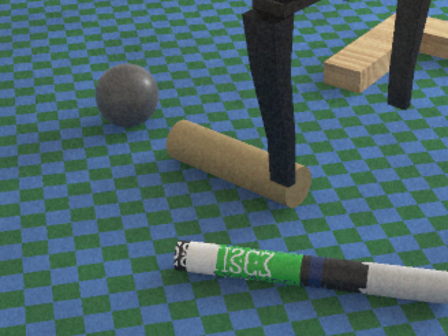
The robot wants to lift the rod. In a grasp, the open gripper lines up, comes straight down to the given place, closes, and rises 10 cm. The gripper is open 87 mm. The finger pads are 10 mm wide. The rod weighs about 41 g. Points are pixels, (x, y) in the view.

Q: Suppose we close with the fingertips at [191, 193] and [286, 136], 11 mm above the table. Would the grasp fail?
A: No
